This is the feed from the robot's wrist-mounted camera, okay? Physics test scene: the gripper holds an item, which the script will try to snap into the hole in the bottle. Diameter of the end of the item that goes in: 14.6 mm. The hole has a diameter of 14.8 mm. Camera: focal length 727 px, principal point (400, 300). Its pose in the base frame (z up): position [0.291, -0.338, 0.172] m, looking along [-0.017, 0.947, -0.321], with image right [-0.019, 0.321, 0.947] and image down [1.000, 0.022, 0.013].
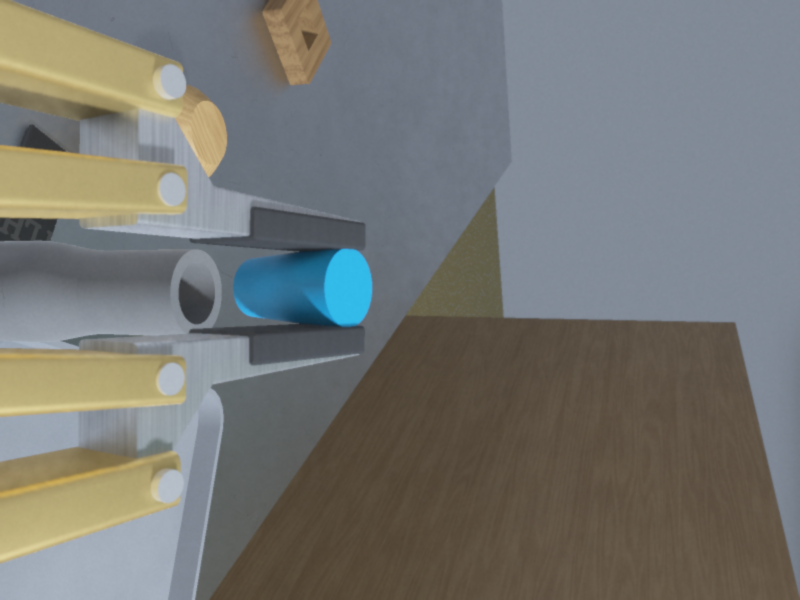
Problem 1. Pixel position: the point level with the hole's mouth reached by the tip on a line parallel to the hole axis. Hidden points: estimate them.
(169, 286)
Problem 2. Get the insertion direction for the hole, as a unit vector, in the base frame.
[0.00, 0.00, -1.00]
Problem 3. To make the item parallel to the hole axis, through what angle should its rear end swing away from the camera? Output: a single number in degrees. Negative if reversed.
14
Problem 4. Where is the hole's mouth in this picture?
(197, 293)
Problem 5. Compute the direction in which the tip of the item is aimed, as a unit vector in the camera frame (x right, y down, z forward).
[-0.84, -0.01, 0.54]
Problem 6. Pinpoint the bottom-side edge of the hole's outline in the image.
(197, 324)
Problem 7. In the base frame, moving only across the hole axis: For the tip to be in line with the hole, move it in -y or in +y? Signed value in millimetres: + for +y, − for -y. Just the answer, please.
11
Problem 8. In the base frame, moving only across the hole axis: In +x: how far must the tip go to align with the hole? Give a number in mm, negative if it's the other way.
1
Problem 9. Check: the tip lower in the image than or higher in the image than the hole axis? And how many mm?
higher, 1 mm
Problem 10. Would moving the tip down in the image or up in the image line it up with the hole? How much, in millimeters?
down, 1 mm
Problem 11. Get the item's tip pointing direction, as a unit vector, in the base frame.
[-0.01, 0.24, -0.97]
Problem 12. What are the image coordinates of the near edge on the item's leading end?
(233, 287)
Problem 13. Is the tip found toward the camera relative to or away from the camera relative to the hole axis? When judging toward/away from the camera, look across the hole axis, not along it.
toward
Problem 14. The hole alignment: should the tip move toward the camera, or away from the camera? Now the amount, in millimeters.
away, 11 mm
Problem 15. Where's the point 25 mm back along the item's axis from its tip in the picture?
(349, 287)
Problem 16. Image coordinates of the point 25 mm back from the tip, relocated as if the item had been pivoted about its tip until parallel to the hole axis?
(363, 288)
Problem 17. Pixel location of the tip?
(254, 287)
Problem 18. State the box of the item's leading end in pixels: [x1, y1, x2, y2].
[233, 258, 274, 316]
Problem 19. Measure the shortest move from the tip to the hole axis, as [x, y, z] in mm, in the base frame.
[1.1, 10.7, 0.0]
